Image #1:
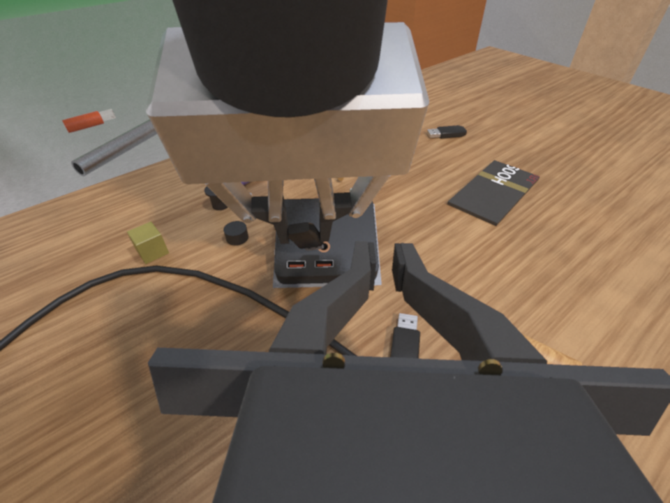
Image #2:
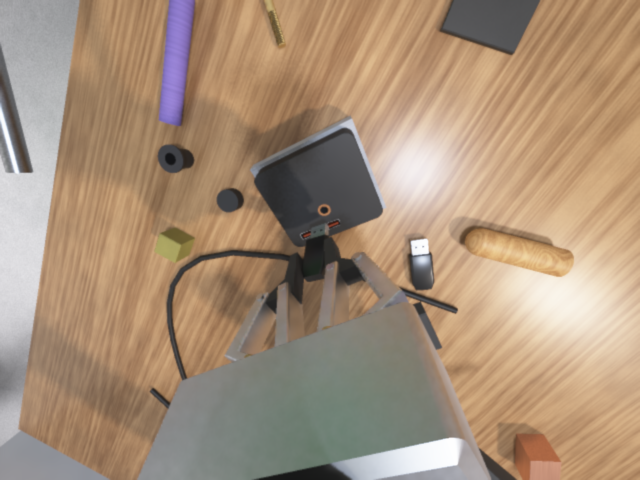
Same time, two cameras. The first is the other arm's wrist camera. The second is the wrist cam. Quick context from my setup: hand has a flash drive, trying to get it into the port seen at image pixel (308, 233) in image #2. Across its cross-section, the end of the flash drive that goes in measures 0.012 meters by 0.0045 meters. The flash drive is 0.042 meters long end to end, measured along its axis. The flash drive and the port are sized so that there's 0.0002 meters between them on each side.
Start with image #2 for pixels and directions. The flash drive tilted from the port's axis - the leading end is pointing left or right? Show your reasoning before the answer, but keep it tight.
Leading end at [320, 227]
30 mm back along its center line: [316, 261]
If it were straight, that would be at [319, 252]
The difference has a component of 2.3 px left
At about 1.6 px/mm, that's 2.3 / 1.6 = 1.4 mm
Its tail end leans asin(1.4 / 30) = 3° that way, so its leading end points right
Answer: Right
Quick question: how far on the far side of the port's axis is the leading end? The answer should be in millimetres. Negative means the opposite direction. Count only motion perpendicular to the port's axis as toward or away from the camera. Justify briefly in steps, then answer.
Image #2: leading end at [320, 227], port at [308, 233]
Image #1: leading end at [314, 246], port at [296, 264]
Let g be the gap along the axis, d the offset away from image #2's camera, and s the offset to the right in image #2
s ≈ 8.1 mm
In image #2 it looks -5.6 mm out along the axis: 0.55 g + 0.84 d - 0.03 s = -5.6
In image #1 it looks 9.0 mm out along the axis: 0.44 g - 0.66 d - 0.6 s = 9.0
Solving: g = 11.1 mm, d = -13.6 mm
Answer: -13.6
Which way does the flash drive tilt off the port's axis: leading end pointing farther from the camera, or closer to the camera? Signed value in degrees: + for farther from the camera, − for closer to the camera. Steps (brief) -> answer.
Leading end at [320, 227]
30 mm back along its center line: [316, 261]
If it were straight, that would be at [319, 252]
The difference has a component of 10.4 px farther from the camera
At about 1.27 px/mm, that's 10.4 / 1.27 = 8.2 mm
Its tail end leans asin(8.2 / 30) = 16° that way, so its leading end points closer to the camera
Answer: -16
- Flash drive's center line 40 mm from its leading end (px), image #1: [299, 229]
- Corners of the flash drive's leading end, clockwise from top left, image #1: [306, 245], [323, 242], [323, 248], [306, 251]
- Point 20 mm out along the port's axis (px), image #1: [293, 251]
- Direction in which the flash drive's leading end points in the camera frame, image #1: [0.18, 0.25, 0.95]
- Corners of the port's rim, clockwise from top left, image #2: [300, 234], [314, 228], [317, 233], [303, 239]
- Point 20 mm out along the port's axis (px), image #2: [307, 249]
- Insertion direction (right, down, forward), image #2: [0.02, -0.56, 0.83]
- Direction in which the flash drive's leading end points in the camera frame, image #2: [0.09, -0.76, 0.64]
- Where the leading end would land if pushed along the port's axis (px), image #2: [320, 219]
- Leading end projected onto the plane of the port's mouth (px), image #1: [315, 254]
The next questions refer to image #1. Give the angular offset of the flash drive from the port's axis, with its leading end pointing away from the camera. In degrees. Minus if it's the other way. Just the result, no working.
+11
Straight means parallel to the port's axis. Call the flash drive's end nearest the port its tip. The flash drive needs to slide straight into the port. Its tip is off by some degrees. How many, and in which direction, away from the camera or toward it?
11 degrees, away from the camera.
